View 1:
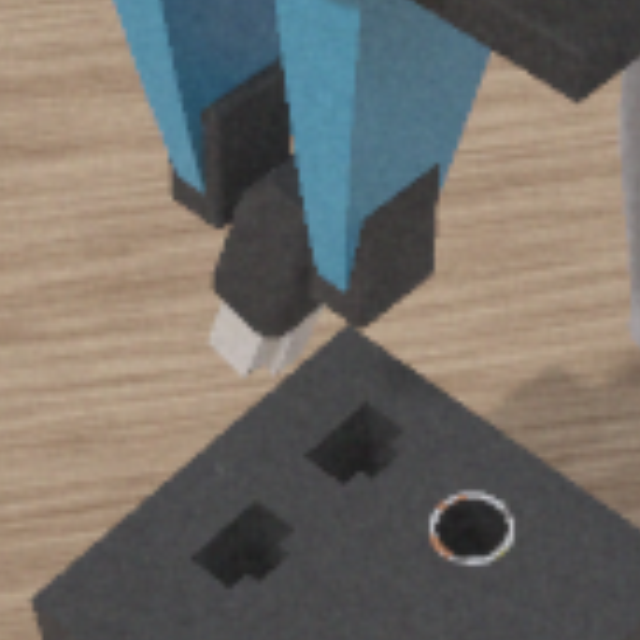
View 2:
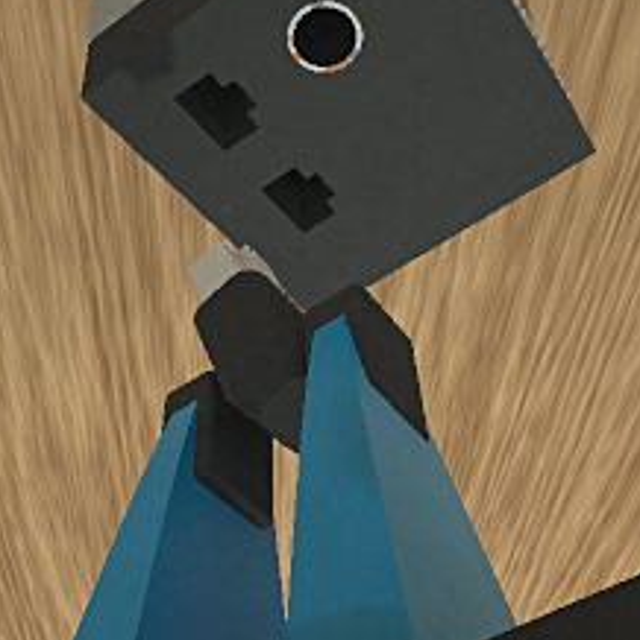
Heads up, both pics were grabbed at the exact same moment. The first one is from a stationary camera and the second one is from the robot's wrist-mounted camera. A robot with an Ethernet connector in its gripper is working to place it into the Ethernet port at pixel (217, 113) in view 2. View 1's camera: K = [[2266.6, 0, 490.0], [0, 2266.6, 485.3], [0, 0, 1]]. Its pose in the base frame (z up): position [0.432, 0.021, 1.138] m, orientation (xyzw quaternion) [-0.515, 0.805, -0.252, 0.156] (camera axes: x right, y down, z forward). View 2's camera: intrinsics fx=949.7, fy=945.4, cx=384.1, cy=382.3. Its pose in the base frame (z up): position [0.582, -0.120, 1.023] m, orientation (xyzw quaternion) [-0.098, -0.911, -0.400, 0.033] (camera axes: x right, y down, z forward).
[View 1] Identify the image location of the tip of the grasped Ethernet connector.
(257, 335)
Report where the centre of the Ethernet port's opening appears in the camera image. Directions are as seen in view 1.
(354, 443)
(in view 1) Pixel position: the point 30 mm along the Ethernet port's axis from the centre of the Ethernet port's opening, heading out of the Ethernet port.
(345, 305)
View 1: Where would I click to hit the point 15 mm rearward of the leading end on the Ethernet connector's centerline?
(281, 278)
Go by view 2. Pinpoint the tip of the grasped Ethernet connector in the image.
(229, 278)
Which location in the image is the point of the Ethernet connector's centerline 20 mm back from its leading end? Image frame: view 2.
(264, 341)
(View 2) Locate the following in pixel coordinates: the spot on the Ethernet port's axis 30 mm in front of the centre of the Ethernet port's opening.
(221, 226)
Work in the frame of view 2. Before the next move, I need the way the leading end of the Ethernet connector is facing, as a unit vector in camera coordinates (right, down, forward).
[-0.36, -0.51, 0.78]
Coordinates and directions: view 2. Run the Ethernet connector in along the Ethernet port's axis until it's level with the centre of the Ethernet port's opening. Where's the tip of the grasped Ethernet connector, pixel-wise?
(225, 173)
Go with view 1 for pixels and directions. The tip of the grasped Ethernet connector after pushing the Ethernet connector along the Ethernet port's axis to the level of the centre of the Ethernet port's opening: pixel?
(273, 460)
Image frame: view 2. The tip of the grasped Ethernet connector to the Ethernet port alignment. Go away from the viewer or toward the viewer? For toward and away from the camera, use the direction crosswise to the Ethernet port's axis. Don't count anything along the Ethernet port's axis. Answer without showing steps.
toward
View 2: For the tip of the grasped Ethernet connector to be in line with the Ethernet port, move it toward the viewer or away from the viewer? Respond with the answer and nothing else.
toward
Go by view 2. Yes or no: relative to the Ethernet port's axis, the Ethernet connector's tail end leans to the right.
yes
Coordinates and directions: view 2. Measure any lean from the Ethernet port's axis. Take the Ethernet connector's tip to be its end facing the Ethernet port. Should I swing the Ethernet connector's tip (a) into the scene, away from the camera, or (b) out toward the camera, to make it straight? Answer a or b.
b
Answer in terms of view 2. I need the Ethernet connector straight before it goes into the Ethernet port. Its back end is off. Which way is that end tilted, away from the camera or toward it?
Toward the camera.
